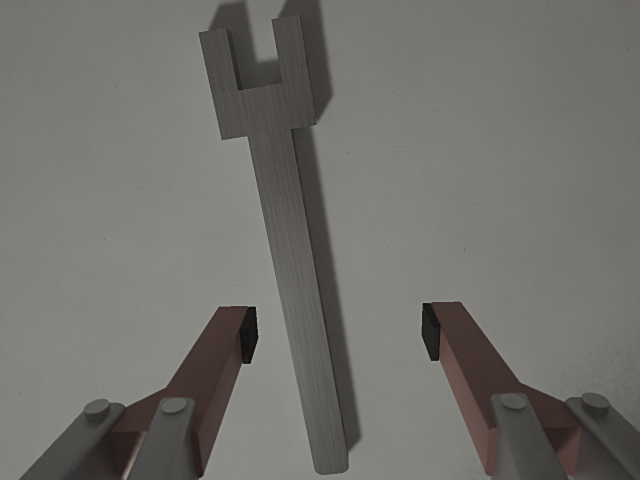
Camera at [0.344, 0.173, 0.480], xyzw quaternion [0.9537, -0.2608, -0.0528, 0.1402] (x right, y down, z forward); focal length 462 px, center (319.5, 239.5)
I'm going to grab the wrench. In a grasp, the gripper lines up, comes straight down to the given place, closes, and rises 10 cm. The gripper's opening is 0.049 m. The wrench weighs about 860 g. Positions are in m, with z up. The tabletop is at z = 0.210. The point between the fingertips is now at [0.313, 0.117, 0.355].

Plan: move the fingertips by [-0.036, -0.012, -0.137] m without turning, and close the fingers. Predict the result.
It's held firmly, and lifts cleanly.

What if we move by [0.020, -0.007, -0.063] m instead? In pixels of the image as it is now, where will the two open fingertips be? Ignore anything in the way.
[329, 245] and [444, 242]

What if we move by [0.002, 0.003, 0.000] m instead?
[257, 311] and [422, 307]
